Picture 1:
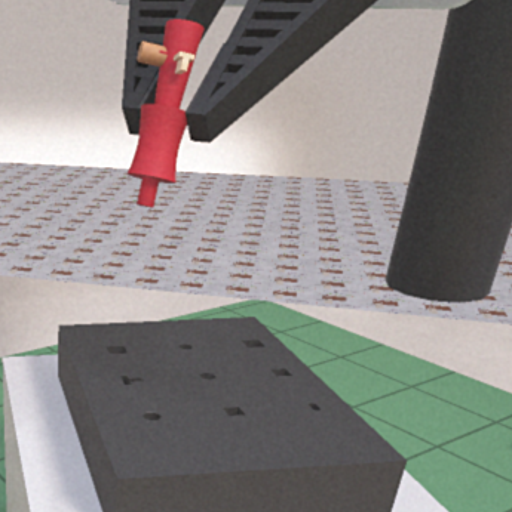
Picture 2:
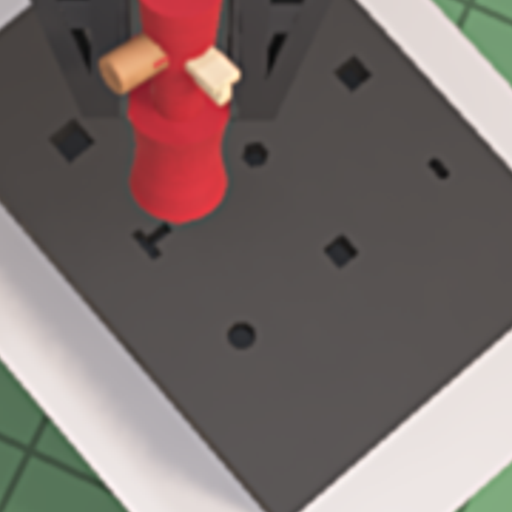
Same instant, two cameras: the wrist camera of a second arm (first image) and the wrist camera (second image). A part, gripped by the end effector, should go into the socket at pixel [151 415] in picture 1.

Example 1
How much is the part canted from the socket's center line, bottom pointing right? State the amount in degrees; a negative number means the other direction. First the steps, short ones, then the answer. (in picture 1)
Bottom at (144, 206)
30 mm back along its center line: (180, 48)
If it were straight, that would be at (157, 41)
The difference has a component of 23.5 px right
At about 5.27 px/mm, that's 23.5 / 5.27 = 4.5 mm
Its upper end leans asin(4.5 / 30) = 9° that way, so its bottom points left
So: -9

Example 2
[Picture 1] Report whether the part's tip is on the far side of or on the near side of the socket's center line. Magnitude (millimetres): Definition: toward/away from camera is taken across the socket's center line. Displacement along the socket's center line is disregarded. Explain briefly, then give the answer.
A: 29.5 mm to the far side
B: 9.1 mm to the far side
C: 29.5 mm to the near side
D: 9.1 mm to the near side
Bottom at (144, 206), socket at (151, 415)
Gap along the axis ≈ 44.4 mm
Pushed straight in, it lands at (131, 396)
Its miss has a component of 17.6 px to the far side
Scale that way ≈ 1.94 px/mm
Offset = 17.6 / 1.94 = 9.1 mm
So: B

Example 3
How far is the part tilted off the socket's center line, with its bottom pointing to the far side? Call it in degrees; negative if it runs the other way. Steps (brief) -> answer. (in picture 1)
If it were straight, the part would be seen about 78° from end-on
It's seen about 94° from end-on
Its upper end leans 94 - 78 = 16° to the far side, so its bottom points to the near side
So: -16
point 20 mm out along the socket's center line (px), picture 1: (159, 333)
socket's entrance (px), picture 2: (241, 335)
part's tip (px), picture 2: (177, 209)
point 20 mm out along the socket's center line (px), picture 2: (246, 308)
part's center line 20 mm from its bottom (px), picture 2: (178, 91)
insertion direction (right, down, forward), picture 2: [0.00, 0.13, 0.99]
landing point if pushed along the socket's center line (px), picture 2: (182, 294)
